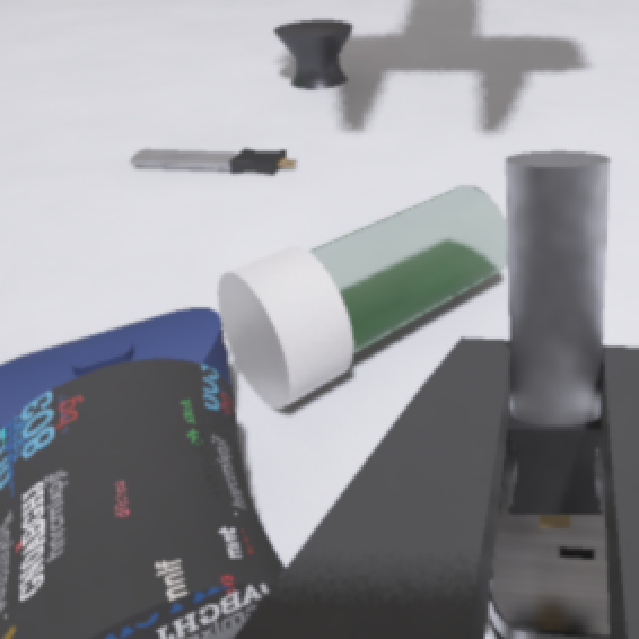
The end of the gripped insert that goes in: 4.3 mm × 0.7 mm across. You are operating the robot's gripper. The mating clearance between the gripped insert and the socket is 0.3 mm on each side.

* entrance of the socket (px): (576, 553)
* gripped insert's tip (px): (554, 525)
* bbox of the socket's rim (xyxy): [560, 548, 593, 558]
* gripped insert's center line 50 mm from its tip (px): (557, 215)
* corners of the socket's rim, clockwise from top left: (560, 548), (593, 550), (593, 558), (560, 556)
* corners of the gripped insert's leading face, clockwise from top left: (539, 523), (570, 523), (570, 528), (539, 528)
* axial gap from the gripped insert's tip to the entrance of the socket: 7.6 mm
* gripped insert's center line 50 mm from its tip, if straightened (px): (564, 208)
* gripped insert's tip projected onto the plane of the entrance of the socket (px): (553, 564)
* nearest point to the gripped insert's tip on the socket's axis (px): (578, 514)
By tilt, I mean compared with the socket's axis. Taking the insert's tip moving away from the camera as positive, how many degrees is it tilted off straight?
2°
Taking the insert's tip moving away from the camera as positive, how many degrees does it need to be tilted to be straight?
-2°
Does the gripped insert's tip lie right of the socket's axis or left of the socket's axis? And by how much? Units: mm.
left, 3.3 mm
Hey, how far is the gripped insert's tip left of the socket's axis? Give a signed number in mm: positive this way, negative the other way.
3.3
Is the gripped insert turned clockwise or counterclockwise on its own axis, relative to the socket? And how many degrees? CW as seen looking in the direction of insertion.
counterclockwise, 3 degrees
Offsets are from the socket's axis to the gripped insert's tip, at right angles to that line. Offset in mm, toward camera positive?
2.2 mm
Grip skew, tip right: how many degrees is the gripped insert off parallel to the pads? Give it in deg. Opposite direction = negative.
1
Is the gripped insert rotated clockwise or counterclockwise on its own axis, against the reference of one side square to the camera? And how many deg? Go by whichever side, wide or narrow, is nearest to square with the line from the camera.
counterclockwise, 2 degrees
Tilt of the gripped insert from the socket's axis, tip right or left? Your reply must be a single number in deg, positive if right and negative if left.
1
